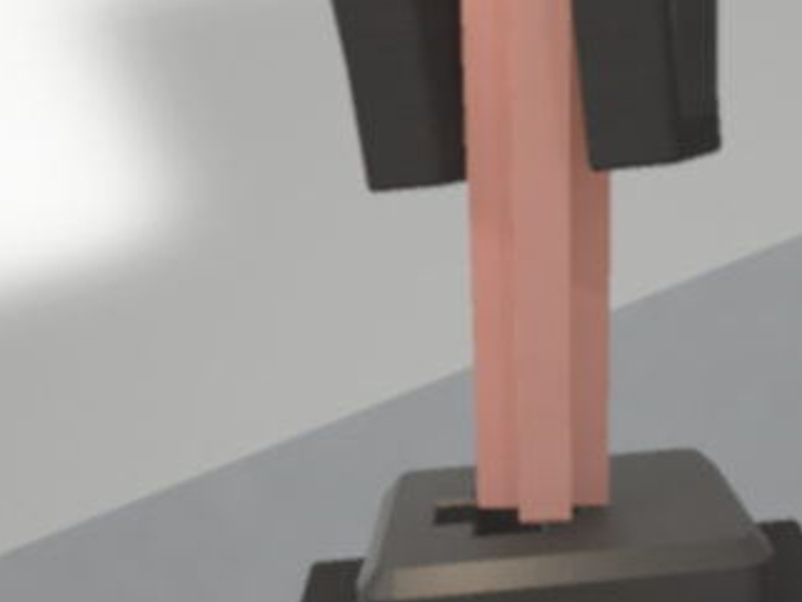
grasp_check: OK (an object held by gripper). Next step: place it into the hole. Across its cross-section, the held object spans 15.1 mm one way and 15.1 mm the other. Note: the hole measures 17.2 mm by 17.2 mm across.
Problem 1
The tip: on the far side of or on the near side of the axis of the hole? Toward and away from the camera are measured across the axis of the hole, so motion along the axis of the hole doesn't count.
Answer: near side
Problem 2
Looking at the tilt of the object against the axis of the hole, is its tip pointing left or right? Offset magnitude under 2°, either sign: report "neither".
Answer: left
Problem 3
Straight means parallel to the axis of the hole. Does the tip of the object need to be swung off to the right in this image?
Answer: Yes.
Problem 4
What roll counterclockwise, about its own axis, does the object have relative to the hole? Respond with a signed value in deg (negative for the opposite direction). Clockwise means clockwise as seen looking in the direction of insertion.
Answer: 0
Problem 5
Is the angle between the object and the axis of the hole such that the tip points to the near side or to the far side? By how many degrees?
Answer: 0°
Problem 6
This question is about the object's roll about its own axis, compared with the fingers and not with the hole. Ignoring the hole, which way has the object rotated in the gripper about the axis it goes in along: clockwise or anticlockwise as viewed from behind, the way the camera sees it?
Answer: anticlockwise
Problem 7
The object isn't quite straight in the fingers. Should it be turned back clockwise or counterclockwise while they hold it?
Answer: It should be turned back clockwise, 24 degrees.
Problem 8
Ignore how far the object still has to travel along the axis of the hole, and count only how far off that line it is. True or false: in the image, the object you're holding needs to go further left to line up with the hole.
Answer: True
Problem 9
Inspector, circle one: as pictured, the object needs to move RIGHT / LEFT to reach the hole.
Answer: Left
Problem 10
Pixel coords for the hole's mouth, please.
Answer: (508, 507)
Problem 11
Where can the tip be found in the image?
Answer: (542, 501)
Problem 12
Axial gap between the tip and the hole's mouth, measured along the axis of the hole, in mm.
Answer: 1.1 mm
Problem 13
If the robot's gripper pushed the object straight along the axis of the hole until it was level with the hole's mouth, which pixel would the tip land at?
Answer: (542, 509)
